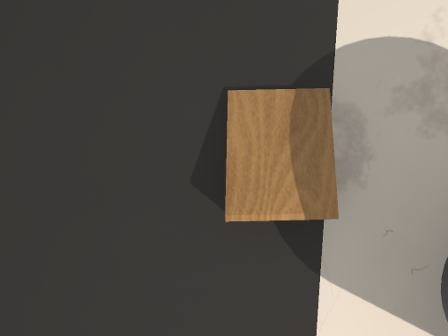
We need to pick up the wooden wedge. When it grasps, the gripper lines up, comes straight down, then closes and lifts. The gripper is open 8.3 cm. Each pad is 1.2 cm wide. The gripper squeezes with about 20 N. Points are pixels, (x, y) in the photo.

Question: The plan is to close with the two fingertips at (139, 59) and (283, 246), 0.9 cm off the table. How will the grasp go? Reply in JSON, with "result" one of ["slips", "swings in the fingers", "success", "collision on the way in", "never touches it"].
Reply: {"result": "slips"}
